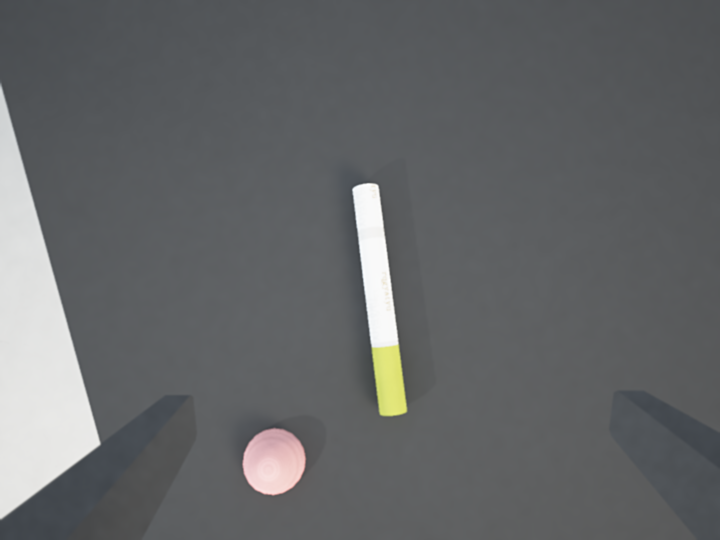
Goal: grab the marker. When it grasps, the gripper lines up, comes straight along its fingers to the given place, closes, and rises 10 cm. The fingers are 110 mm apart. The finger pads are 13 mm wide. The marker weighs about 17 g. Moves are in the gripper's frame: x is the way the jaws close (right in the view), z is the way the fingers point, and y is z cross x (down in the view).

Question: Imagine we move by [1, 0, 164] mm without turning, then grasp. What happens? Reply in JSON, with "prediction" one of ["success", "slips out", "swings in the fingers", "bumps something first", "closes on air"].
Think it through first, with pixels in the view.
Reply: Open fingertips: [292, 272] and [470, 269]
Their height above the table: 10 mm
Way in: clear.
The fingers overlap it by 8 mm from their tips.
Width at the pads: 15 mm
Once gripped, the pads press on it about 10° from head-on.
Weight: about 17 g
Center of mass: [379, 297]
The pads can hold that.
Answer: {"prediction": "success"}

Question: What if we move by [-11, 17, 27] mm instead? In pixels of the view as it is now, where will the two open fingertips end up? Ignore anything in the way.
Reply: [197, 416] and [529, 413]

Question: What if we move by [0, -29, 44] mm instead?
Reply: [232, 270] and [551, 266]

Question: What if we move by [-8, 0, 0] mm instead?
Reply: [165, 415] and [580, 411]

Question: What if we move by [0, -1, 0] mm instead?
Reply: [194, 412] and [611, 408]
